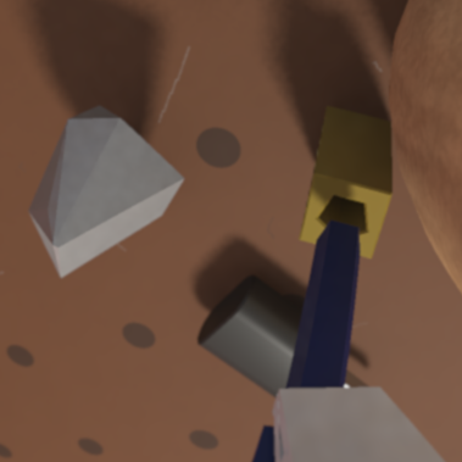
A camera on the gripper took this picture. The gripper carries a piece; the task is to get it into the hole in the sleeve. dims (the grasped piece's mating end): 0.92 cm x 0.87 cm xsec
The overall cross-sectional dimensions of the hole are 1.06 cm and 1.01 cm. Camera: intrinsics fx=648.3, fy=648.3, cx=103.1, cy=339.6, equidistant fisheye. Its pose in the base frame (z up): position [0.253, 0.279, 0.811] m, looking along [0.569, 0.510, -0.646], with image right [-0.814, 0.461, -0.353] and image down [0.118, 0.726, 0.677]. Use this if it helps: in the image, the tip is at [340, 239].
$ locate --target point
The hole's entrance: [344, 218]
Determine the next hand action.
It's lined up and straight, so push it straight in.
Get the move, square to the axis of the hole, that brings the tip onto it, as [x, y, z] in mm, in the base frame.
[-0.2, 0.1, 0.0]
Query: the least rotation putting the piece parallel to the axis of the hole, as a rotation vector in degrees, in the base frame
[0, 0, 0]
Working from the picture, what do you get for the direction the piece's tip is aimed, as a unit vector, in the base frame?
[0.00, 0.00, -1.00]
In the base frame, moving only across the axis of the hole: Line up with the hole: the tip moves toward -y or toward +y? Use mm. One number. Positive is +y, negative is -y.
0.1
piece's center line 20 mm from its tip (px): [330, 304]
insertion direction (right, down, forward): [0.35, -0.68, 0.65]
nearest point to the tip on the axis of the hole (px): [341, 239]
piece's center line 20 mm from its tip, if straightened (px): [330, 304]
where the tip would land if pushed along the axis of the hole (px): [343, 217]
